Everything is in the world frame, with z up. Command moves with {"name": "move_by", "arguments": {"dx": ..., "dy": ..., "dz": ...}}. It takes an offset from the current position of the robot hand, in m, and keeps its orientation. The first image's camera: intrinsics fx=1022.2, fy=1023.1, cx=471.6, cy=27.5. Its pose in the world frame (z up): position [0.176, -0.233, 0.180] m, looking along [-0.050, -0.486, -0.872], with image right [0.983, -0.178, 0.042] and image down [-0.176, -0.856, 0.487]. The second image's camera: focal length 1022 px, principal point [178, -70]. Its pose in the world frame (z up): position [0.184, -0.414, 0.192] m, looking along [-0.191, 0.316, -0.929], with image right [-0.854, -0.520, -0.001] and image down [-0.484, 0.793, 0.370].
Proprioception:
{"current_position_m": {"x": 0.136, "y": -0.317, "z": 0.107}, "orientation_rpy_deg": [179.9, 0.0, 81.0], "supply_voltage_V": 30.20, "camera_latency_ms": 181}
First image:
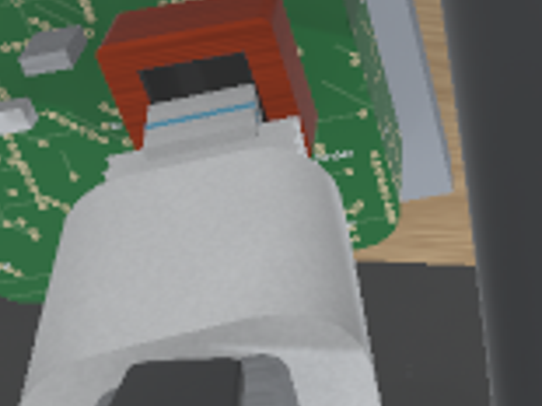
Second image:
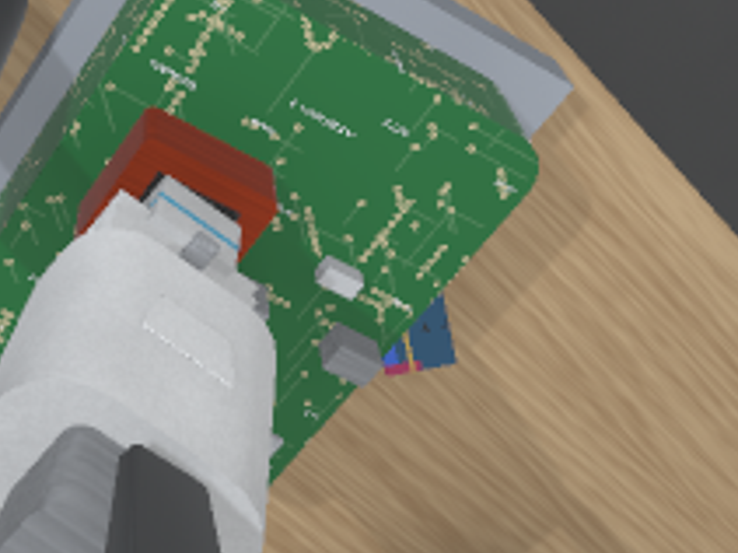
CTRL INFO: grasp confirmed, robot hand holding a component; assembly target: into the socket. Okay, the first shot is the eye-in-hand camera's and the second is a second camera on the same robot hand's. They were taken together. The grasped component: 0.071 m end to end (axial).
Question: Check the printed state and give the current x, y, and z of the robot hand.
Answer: {"x": 0.136, "y": -0.317, "z": 0.107}

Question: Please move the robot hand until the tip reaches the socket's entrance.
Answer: {"name": "move_by", "arguments": {"dx": -0.001, "dy": 0.003, "dz": -0.004}}

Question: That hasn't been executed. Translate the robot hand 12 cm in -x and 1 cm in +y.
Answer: {"name": "move_by", "arguments": {"dx": -0.120, "dy": 0.010, "dz": 0.000}}
